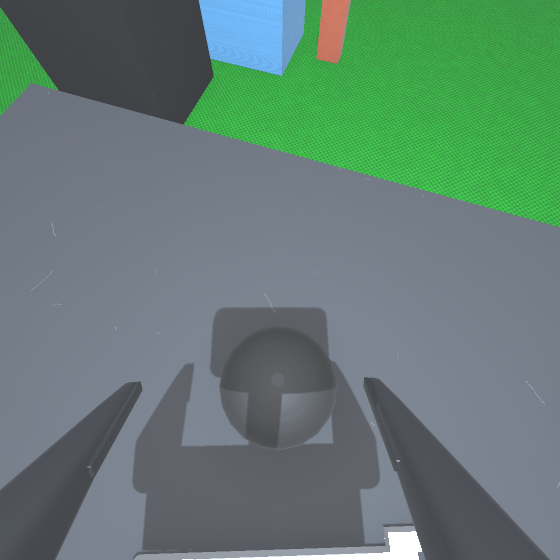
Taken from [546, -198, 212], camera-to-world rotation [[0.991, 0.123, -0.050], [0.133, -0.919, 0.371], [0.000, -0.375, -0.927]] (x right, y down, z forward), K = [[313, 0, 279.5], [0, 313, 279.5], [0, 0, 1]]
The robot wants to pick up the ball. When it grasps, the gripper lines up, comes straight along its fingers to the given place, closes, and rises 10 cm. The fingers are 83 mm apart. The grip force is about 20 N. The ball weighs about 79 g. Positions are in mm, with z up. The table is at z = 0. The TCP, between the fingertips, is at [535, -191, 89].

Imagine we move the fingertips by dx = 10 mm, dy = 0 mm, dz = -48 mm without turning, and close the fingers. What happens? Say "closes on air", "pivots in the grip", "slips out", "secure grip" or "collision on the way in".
secure grip
